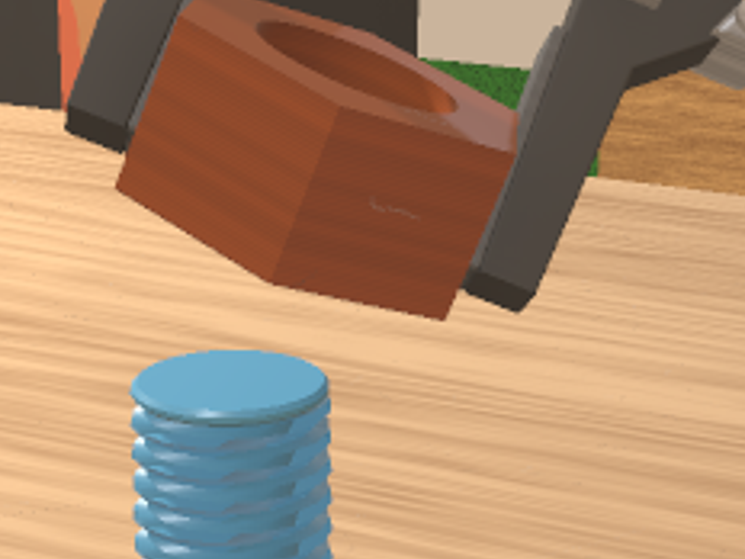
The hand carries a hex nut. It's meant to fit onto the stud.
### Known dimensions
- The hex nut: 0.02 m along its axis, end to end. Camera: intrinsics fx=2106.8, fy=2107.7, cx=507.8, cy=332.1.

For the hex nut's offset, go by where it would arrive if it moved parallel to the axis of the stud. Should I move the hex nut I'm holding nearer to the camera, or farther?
I should move it farther.

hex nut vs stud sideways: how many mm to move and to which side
7 mm, left

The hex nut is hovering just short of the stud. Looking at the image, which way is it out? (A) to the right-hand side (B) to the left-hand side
A

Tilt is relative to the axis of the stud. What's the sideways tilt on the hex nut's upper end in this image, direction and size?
Right, 21°

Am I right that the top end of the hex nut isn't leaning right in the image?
No

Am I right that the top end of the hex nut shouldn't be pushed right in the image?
Yes
